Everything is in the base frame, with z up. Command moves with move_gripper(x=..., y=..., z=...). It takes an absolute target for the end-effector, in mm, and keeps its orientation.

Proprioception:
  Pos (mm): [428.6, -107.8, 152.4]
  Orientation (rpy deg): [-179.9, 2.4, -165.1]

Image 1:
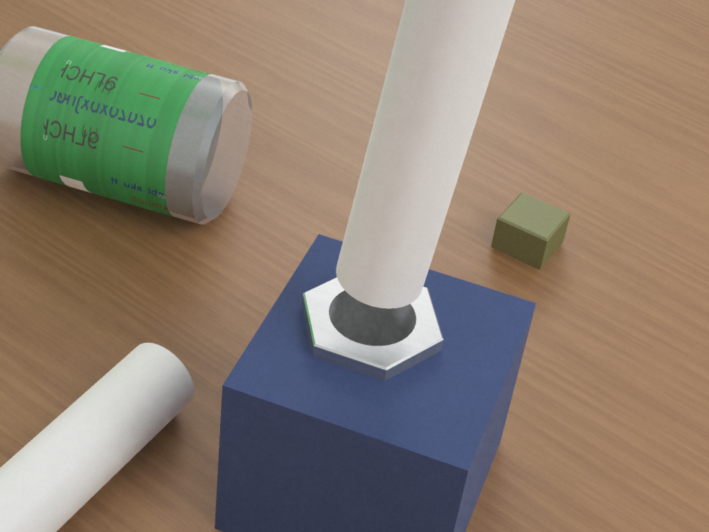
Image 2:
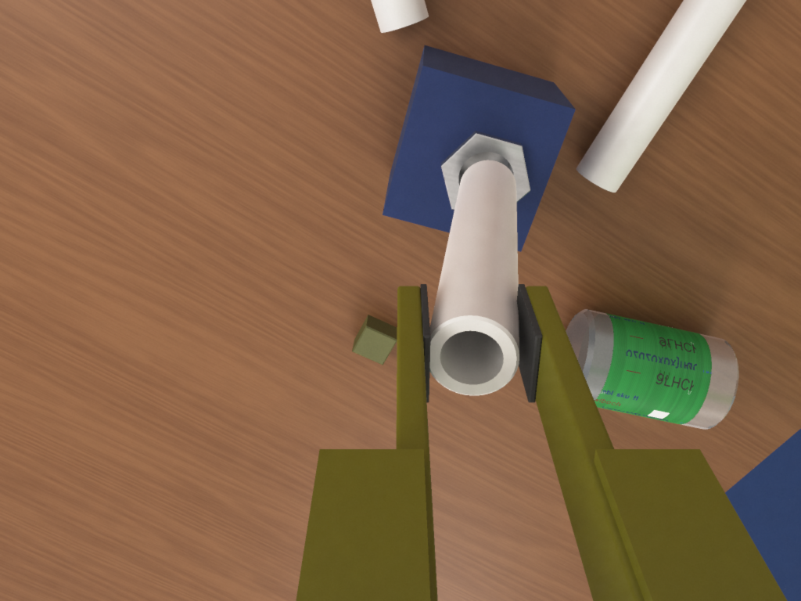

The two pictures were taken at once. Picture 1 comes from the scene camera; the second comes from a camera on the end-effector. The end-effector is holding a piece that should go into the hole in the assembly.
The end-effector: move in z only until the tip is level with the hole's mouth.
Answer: move_gripper(x=428.6, y=-107.8, z=140.5)
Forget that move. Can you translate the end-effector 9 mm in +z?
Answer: move_gripper(x=428.6, y=-107.8, z=161.4)
